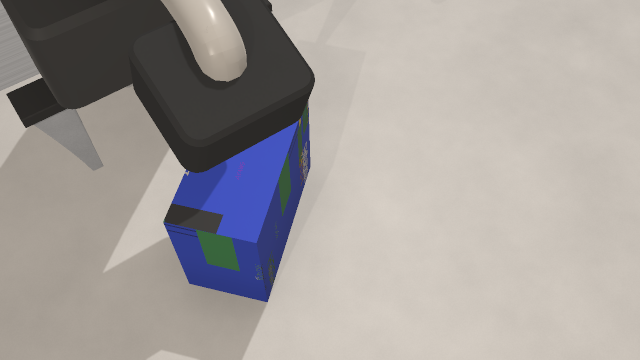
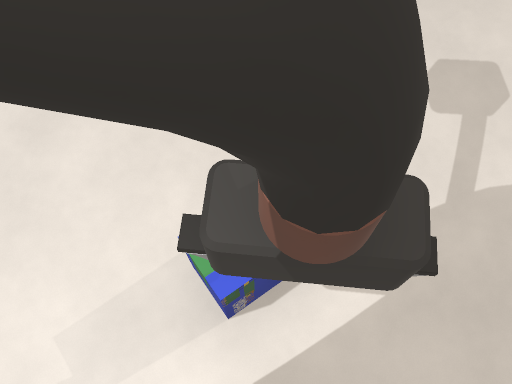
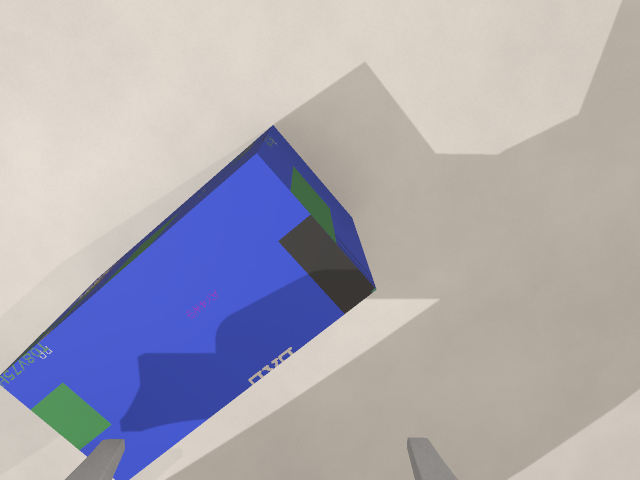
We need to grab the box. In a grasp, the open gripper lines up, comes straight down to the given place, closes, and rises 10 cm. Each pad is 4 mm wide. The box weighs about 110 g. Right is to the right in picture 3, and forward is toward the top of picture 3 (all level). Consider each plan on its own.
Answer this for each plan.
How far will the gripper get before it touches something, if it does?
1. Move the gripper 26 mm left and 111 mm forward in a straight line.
All the way
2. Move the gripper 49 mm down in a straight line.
About 7 mm
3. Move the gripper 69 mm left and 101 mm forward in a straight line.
All the way
